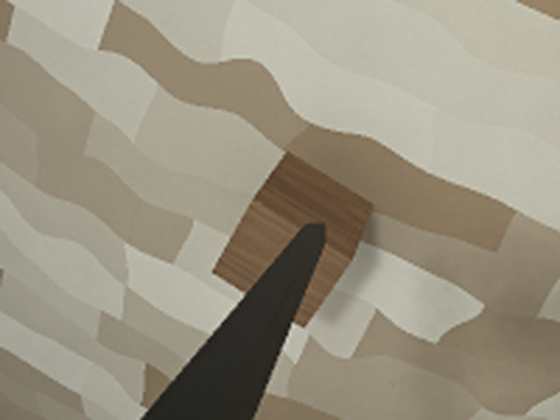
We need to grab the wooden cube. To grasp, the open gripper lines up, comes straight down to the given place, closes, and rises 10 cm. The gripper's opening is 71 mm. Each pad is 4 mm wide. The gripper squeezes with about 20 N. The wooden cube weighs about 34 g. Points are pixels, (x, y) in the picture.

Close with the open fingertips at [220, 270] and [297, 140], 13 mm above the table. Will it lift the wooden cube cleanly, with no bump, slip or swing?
Yes.
